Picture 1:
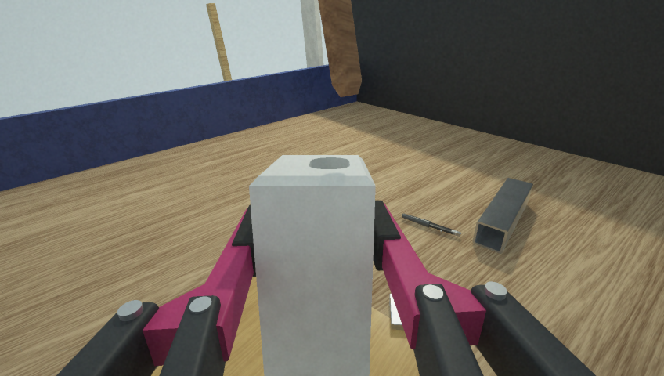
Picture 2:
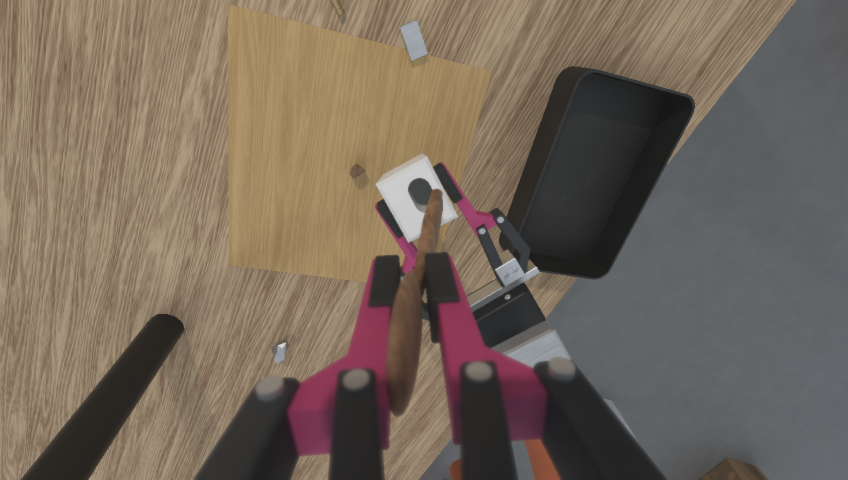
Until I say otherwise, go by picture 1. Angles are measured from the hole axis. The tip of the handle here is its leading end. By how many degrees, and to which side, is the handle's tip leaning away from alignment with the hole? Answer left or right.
10 degrees, right
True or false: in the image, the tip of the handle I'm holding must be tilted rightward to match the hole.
False
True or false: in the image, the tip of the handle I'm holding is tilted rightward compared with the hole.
True
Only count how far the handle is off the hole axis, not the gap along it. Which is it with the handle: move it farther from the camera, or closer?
Move it farther from the camera, 3 mm.
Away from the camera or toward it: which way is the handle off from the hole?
toward
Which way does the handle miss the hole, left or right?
right
